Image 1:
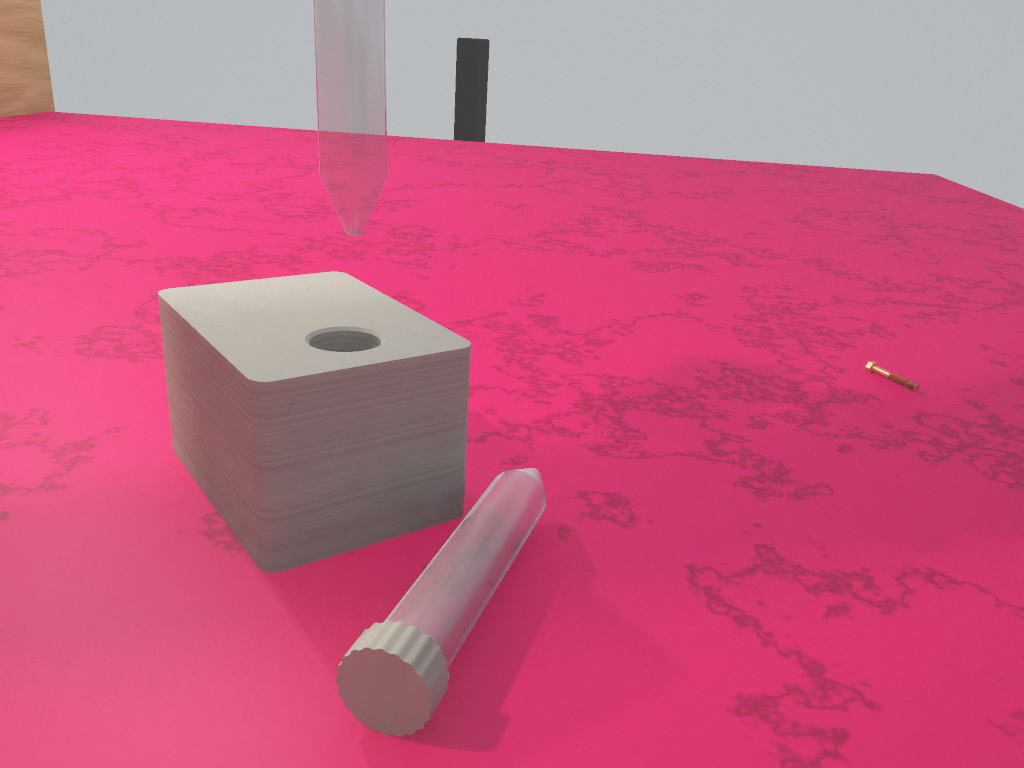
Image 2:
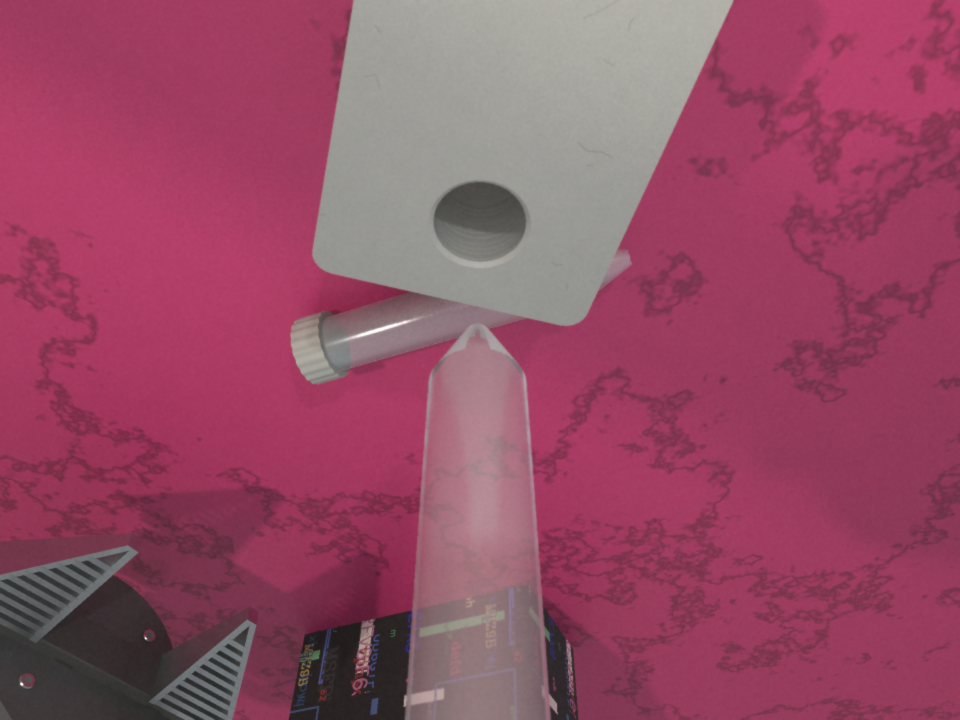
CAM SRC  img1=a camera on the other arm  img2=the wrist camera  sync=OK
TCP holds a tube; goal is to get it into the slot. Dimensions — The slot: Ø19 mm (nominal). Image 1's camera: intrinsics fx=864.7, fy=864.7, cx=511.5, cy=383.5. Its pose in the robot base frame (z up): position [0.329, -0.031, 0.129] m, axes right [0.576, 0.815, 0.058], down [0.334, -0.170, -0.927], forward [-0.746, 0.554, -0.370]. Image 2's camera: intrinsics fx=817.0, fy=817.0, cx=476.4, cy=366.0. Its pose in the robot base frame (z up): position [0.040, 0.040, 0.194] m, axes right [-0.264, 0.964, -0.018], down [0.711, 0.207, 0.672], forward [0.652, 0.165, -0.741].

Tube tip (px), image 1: [355, 234]
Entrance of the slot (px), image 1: [345, 338]
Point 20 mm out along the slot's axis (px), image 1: [344, 265]
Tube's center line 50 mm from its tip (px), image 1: [349, 18]
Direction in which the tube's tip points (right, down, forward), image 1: [-0.03, 0.94, 0.33]
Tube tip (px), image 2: [477, 332]
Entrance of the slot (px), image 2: [479, 225]
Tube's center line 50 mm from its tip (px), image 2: [477, 558]
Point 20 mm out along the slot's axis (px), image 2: [478, 284]
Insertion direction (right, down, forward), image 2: [0.02, -0.67, 0.74]
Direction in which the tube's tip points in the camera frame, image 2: [0.00, -0.64, 0.77]
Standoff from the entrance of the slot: 28.8 mm
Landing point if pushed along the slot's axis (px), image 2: [479, 243]
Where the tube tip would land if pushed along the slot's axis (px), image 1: [356, 342]
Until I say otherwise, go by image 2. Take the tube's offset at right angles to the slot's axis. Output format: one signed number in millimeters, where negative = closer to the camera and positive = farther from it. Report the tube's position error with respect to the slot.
4.2
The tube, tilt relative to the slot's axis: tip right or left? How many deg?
Left, 1.0°
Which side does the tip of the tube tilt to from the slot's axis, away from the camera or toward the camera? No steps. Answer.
Away
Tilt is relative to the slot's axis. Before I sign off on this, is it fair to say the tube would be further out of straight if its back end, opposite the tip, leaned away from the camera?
No
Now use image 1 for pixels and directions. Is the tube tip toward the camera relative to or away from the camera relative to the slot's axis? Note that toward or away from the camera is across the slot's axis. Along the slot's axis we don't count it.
Toward
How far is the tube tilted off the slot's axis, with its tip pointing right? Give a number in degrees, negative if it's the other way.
0.9
